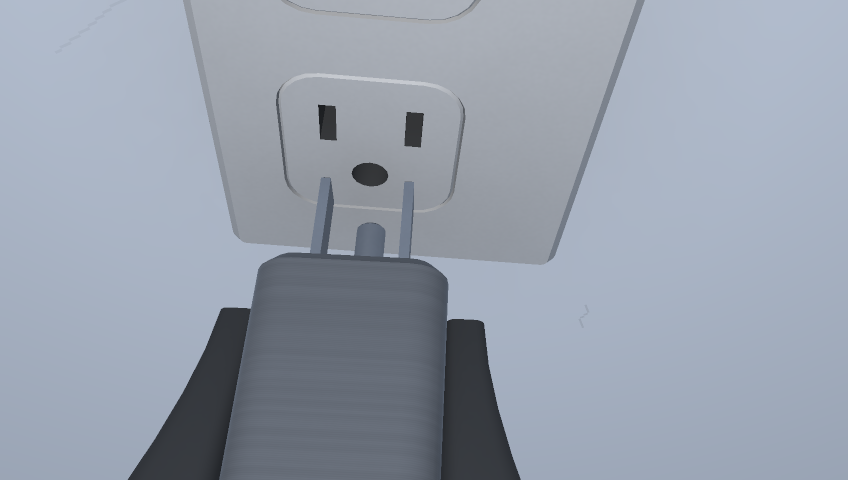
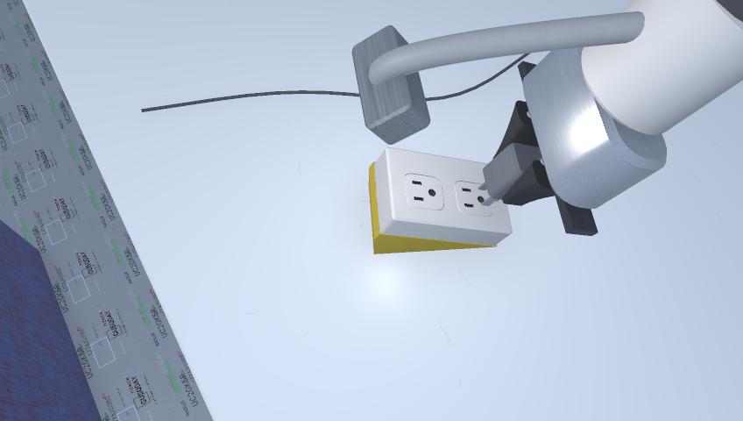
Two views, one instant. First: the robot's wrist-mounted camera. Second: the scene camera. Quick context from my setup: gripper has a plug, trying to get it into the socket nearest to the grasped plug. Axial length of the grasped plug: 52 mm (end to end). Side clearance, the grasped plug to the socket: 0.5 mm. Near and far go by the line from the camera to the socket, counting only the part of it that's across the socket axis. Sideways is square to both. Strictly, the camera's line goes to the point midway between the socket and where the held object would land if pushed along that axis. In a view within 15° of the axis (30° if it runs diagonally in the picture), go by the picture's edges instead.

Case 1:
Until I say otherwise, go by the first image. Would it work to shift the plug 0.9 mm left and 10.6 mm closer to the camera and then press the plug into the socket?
Not yet. Tilt the plug's back end 3° closer to the camera, pivoting on its tip. Roll it 3° clockwise, as seen from its back end. Then make that move, and slide it straight in.
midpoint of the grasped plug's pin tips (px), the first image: (370, 208)
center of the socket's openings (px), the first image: (370, 149)
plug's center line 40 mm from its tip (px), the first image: (344, 453)
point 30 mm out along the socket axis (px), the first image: (351, 321)
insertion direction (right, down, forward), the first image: [0.04, -0.81, 0.58]
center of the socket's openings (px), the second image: (473, 198)
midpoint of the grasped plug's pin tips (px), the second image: (488, 197)
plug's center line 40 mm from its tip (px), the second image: (523, 170)
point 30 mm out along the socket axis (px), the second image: (496, 177)
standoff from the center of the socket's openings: 3.1 mm
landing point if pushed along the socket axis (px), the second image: (486, 199)
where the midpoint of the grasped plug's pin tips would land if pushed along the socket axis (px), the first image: (371, 193)

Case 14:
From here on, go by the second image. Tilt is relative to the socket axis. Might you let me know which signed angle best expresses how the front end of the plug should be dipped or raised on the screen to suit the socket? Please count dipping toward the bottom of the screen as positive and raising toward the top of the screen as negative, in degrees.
+2°

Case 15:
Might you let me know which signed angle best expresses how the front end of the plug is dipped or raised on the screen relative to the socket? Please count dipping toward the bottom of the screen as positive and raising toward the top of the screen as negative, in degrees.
-2°
